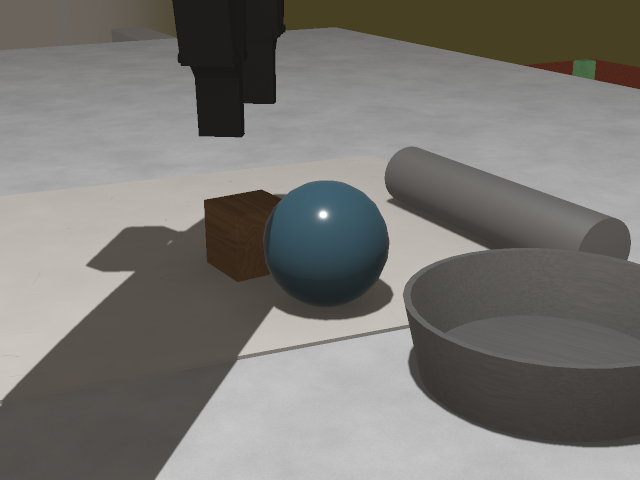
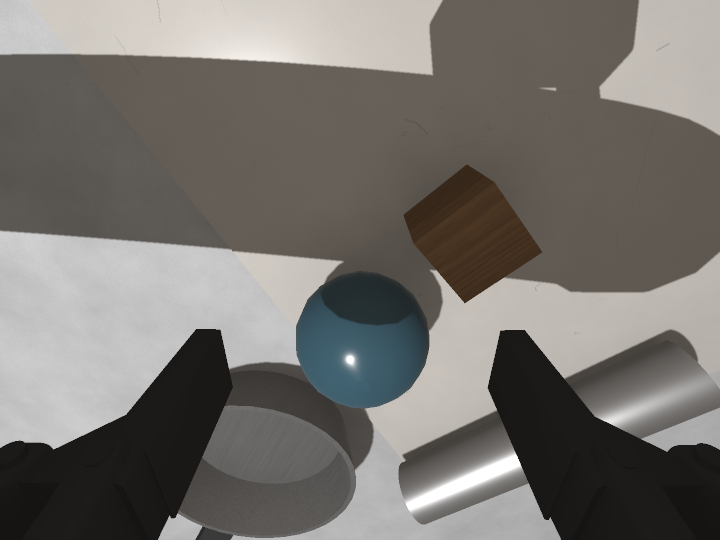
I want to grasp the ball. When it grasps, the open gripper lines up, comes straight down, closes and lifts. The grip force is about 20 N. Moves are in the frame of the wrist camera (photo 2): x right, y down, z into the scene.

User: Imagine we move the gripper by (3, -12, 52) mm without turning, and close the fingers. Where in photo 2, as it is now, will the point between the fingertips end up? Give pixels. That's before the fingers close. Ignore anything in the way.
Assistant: (366, 302)

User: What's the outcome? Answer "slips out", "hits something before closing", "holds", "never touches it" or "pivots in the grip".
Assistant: slips out
